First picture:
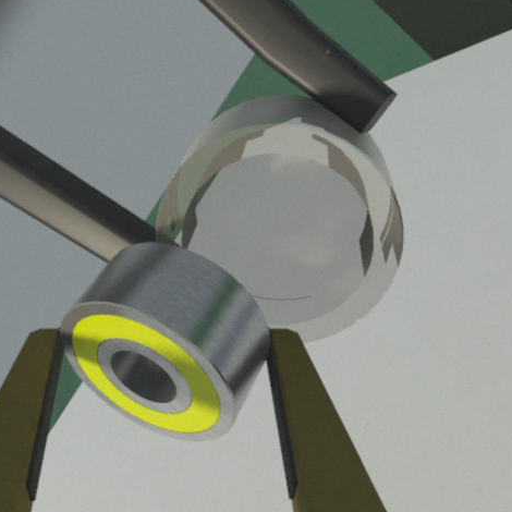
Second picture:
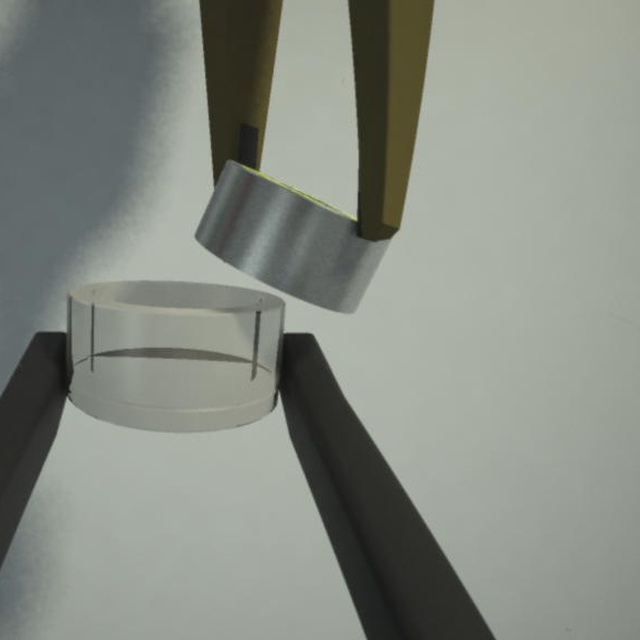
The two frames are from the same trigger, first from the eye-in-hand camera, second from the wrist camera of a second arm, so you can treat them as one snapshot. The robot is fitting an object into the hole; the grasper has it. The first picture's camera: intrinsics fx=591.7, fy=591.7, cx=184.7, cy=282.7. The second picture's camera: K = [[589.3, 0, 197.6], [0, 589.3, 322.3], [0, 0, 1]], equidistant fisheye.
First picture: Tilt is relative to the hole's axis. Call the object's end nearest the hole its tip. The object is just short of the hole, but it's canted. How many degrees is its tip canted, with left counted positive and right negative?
-14°
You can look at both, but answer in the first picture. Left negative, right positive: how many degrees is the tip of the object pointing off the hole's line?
14°
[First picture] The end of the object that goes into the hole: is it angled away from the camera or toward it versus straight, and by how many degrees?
Toward the camera, 17°
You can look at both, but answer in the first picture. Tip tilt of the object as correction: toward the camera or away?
As correction, the tip should be tilted 17° away from the camera.
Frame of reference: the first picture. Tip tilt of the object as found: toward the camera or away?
As found, the tip is tilted 17° toward the camera.
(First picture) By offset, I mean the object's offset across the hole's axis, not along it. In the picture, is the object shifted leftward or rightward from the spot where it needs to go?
It's shifted leftward.
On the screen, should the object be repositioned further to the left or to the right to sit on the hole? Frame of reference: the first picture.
It should be repositioned further to the right.
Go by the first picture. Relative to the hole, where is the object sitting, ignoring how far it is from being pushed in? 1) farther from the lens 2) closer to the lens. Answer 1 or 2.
1
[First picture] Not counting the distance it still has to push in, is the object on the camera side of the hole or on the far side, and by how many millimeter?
On the far side, 17 mm.
